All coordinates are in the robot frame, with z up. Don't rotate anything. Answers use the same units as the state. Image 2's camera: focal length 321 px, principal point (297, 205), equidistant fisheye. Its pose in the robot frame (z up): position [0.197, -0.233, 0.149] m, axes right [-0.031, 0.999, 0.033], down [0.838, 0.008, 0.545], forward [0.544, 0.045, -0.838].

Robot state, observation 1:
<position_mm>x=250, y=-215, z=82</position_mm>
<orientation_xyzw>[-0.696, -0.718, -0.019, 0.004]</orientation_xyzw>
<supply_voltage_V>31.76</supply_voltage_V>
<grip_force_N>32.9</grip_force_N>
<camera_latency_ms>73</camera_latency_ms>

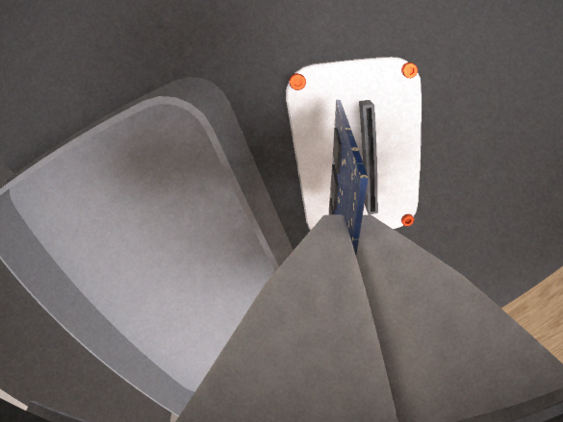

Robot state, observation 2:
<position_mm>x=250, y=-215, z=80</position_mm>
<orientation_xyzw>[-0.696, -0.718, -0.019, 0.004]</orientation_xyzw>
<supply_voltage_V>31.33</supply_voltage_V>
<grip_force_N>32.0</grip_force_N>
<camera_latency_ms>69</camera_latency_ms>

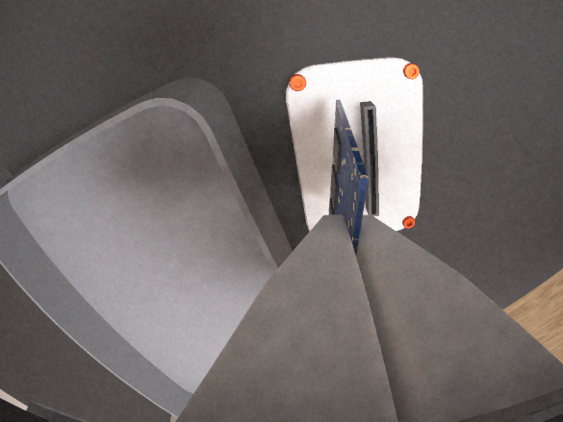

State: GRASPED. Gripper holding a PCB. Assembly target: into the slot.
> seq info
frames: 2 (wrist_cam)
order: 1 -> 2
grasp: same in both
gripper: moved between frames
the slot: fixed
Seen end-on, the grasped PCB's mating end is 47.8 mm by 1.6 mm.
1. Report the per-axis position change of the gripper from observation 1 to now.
x=0, y=0, z=-2
